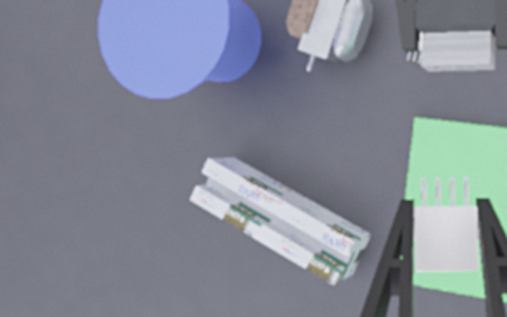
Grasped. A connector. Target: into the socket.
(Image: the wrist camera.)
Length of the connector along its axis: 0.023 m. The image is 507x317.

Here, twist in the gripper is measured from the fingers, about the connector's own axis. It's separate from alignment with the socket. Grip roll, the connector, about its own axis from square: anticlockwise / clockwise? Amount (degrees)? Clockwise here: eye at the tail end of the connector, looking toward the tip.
2° clockwise
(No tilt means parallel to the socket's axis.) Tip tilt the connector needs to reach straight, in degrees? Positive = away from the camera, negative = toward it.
-4°
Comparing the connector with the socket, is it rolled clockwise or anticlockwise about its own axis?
Clockwise
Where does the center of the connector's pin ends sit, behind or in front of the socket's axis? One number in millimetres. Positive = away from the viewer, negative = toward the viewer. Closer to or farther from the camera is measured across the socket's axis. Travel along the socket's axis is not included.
0
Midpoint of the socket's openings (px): [458, 67]
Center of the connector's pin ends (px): [444, 177]
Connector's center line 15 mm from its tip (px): [446, 239]
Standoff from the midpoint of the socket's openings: 28 mm
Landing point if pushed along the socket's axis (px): [447, 67]
